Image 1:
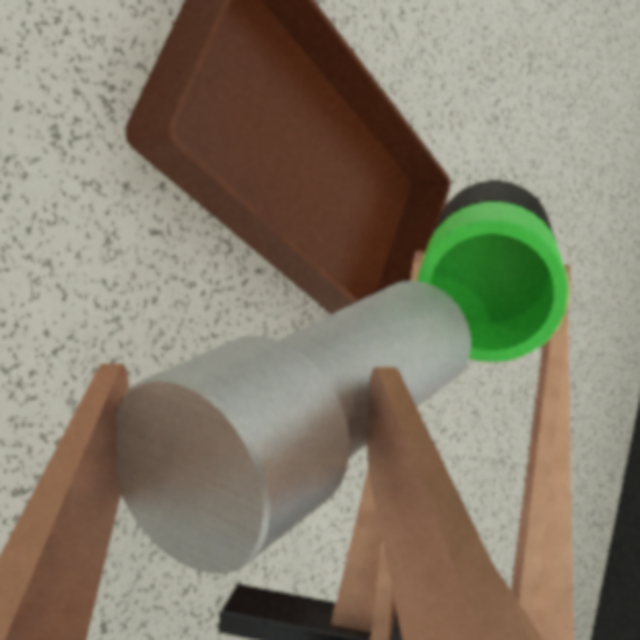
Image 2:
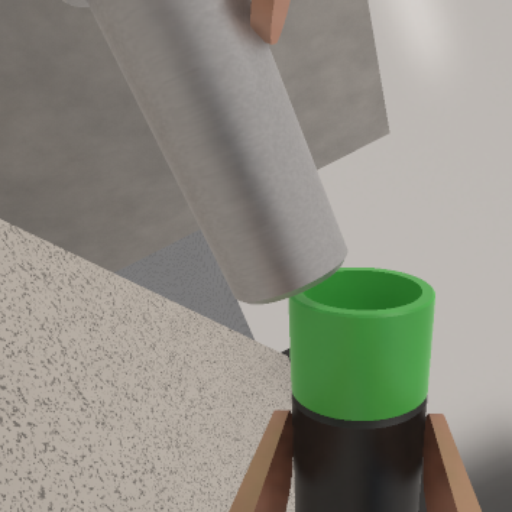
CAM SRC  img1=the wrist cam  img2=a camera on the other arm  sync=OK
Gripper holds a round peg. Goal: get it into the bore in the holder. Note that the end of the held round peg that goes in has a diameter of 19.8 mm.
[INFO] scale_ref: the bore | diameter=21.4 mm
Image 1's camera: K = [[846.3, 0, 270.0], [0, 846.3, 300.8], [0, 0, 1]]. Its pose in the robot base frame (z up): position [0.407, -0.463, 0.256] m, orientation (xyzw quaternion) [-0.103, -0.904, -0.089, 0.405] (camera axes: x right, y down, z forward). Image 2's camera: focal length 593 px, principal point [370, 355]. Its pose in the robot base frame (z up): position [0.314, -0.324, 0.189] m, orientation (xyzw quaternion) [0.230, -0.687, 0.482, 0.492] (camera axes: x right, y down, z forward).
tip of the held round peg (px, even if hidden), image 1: [420, 334]
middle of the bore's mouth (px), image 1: [490, 293]
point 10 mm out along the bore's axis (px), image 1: [489, 309]
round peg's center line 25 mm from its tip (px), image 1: [347, 378]
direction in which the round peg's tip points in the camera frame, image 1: [0.59, -0.24, 0.77]
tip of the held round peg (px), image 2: [293, 278]
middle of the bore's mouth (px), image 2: [362, 288]
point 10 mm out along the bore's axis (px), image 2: [363, 232]
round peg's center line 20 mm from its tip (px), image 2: [240, 157]
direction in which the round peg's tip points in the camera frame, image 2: [0.34, 0.83, 0.44]
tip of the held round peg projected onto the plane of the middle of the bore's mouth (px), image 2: [294, 301]
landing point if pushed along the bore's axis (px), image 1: [422, 327]

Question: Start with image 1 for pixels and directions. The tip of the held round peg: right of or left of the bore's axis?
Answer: left

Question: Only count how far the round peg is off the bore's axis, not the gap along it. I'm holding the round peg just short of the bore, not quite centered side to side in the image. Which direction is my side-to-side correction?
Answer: Rightward.

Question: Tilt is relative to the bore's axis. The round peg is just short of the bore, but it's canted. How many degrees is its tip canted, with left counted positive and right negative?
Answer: -21°

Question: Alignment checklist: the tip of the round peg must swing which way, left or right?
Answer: left

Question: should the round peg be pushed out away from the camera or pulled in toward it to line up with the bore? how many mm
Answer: pulled in toward the camera, 8 mm

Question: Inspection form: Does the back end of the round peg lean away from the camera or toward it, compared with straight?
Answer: The back end leans 3° away from the camera.

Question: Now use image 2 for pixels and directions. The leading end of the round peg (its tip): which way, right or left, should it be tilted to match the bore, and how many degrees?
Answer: Left, 21°

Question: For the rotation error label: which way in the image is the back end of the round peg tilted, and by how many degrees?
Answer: Left, 21°
